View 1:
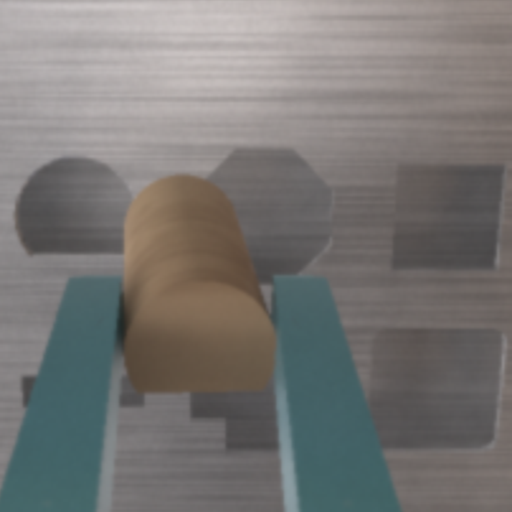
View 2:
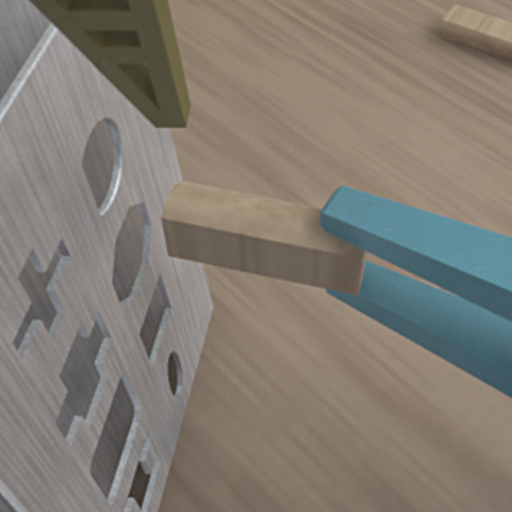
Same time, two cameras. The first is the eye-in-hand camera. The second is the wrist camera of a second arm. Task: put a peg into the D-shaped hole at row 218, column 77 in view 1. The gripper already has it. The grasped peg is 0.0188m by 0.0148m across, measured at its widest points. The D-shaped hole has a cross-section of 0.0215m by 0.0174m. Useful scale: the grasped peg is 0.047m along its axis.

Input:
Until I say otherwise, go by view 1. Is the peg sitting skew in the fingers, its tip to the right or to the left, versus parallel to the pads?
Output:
Left
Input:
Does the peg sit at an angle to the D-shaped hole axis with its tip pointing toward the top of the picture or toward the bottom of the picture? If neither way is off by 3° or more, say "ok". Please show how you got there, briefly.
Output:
Tip at (181, 229)
30 mm back along its center line: (192, 299)
If it were straight, that would be at (177, 282)
The difference has a component of 17.8 px toward the bottom of the picture
At about 7.0 px/mm, that's 17.8 / 7.0 = 2.5 mm
Its rear end leans asin(2.5 / 30) = 5° that way, so its tip points toward the top of the picture
Answer: Up
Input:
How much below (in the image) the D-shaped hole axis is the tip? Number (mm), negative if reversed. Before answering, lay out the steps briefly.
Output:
Tip at (181, 229), D-shaped hole at (77, 218)
Gap along the axis ≈ 12.5 mm
Pushed straight in, it lands at (182, 213)
Its miss has a component of 5.6 px toward the top of the picture
Scale that way ≈ 5.53 px/mm
Offset = 5.6 / 5.53 = 1.0 mm
Answer: -1.0
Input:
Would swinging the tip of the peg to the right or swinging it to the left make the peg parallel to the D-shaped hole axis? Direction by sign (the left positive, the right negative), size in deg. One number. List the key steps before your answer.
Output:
Tip at (181, 229)
30 mm back along its center line: (192, 299)
If it were straight, that would be at (177, 282)
The difference has a component of 14.4 px to the right
At about 7.29 px/mm, that's 14.4 / 7.29 = 2.0 mm
Its rear end leans asin(2.0 / 30) = 4° that way, so its tip points to the left
Answer: -4
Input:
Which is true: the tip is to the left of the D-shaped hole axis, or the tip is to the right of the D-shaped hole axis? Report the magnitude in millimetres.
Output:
18.7 mm right
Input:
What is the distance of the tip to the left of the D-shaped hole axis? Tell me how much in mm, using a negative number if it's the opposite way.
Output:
-18.7
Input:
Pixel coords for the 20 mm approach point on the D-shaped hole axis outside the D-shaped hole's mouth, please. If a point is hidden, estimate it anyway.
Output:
(62, 247)
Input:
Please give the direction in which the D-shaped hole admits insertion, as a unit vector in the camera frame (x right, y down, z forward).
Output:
[0.00, -0.29, 0.96]
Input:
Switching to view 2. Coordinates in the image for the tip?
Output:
(172, 219)
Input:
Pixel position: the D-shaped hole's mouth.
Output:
(102, 166)
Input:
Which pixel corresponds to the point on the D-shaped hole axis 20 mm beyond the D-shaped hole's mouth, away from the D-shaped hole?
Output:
(190, 174)
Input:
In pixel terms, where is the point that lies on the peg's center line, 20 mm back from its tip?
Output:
(253, 235)
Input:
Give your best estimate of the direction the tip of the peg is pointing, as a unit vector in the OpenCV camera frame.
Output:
[-0.98, -0.18, 0.09]
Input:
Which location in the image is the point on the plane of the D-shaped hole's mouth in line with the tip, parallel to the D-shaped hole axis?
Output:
(122, 214)
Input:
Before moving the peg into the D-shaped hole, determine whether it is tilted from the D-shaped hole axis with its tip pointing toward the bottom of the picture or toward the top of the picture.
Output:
Up
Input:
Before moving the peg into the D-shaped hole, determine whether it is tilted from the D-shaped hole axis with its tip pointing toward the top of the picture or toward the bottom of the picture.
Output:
Up
